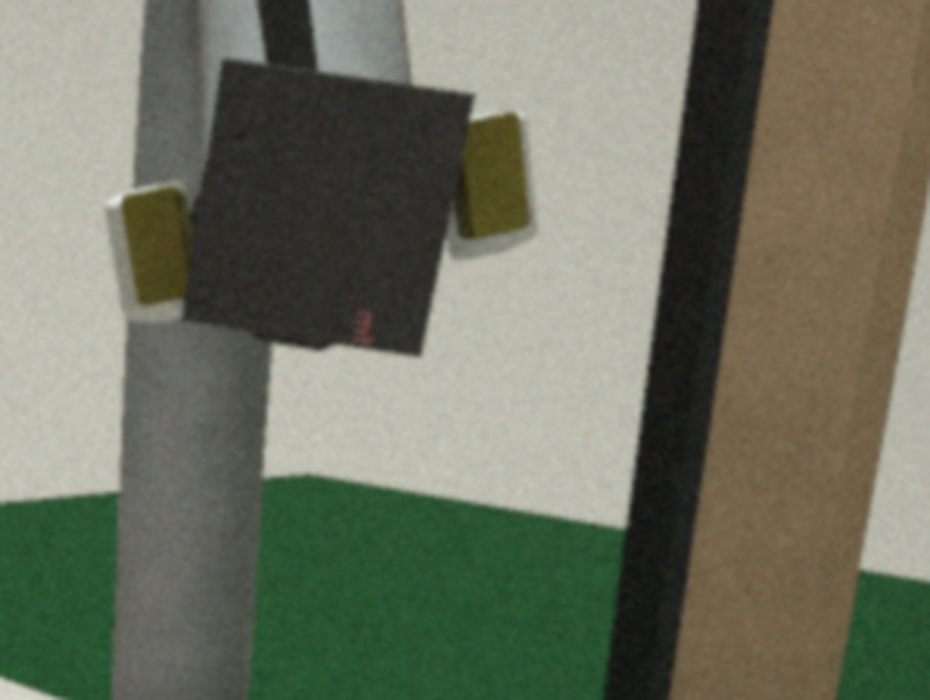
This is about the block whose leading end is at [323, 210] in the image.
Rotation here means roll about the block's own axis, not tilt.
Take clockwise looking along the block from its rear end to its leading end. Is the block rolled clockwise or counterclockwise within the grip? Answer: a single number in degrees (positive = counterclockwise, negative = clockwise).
19
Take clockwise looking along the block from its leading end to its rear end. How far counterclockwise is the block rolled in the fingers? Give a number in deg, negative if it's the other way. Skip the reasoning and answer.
-19
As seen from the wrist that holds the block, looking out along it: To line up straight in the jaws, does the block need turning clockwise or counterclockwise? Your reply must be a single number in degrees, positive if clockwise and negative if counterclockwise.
19
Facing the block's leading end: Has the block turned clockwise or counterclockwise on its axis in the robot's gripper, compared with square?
Clockwise
